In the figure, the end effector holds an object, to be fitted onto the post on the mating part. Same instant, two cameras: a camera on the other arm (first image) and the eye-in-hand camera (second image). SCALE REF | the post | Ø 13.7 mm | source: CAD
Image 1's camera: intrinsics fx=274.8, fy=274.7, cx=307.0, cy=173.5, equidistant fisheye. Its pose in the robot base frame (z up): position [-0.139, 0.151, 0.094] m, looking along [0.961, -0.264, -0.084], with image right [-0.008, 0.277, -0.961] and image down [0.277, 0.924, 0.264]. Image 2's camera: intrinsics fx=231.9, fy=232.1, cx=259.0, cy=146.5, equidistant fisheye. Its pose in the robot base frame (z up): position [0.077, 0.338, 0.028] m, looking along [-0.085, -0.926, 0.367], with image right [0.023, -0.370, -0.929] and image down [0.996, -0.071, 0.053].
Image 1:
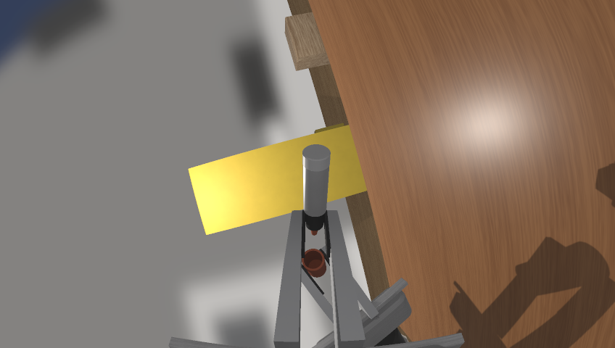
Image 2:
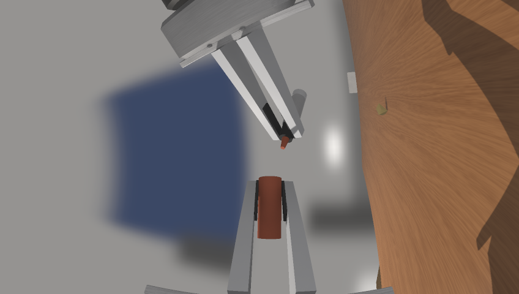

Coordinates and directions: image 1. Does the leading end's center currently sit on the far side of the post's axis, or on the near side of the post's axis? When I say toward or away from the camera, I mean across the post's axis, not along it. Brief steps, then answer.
Image 1: leading end at [313, 259], post at [314, 233]
Image 2: leading end at [270, 178], post at [282, 147]
Let g be the gap along the axis, d the offset away from image 1's camera, and s the offset to the right in image 1
s ≈ -0.3 mm
In image 1 it looks 21.7 mm out along the axis: 0.61 g - 0.79 d = 21.7
In image 2 it looks 26.3 mm out along the axis: 0.84 g + 0.41 d - 0.35 s = 26.3
Solving: g = 32.4 mm, d = -2.5 mm
So: near side
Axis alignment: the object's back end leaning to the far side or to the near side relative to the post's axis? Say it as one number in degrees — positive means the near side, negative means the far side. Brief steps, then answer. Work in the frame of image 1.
Leading end at [313, 259]
30 mm back along its center line: [315, 265]
If it were straight, that would be at [312, 277]
The difference has a component of 10.5 px to the far side
At about 0.94 px/mm, that's 10.5 / 0.94 = 11.2 mm
Its back end leans asin(11.2 / 30) = 22° that way, so its leading end points to the near side
So: -22
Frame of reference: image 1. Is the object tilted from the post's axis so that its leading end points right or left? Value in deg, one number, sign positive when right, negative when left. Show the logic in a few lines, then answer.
Leading end at [313, 259]
30 mm back along its center line: [315, 265]
If it were straight, that would be at [312, 277]
The difference has a component of 2.8 px right
At about 1.11 px/mm, that's 2.8 / 1.11 = 2.5 mm
Its back end leans asin(2.5 / 30) = 5° that way, so its leading end points left
So: -5
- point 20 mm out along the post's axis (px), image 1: [313, 248]
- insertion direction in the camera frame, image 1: [0.00, -0.76, -0.64]
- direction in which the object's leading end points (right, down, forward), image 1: [-0.10, -0.47, -0.88]
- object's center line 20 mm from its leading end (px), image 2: [269, 202]
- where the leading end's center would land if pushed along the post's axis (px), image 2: [280, 146]
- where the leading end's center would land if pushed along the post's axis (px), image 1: [313, 235]
